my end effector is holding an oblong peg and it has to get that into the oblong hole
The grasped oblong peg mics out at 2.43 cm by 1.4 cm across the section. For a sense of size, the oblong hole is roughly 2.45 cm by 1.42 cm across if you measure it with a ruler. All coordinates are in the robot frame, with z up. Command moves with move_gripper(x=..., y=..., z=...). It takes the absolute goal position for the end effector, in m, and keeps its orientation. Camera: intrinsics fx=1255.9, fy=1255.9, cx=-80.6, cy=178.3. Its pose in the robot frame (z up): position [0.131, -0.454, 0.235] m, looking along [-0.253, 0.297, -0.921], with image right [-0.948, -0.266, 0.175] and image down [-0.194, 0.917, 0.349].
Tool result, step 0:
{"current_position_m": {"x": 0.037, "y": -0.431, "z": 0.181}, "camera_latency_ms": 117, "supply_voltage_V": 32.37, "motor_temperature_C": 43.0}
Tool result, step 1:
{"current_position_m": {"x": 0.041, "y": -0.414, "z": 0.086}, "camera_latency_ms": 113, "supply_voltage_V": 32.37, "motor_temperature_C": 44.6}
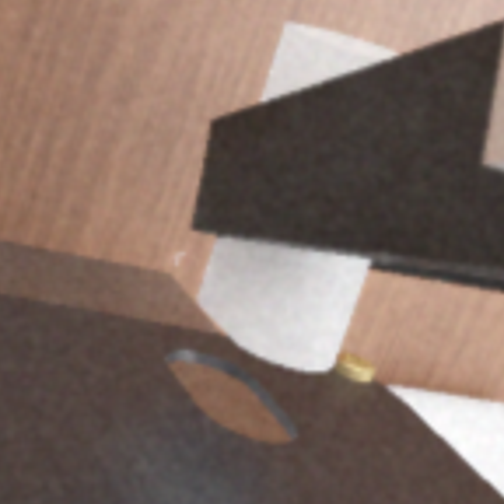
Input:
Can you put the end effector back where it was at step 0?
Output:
move_gripper(x=0.037, y=-0.431, z=0.181)
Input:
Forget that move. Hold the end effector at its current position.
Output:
move_gripper(x=0.041, y=-0.414, z=0.086)
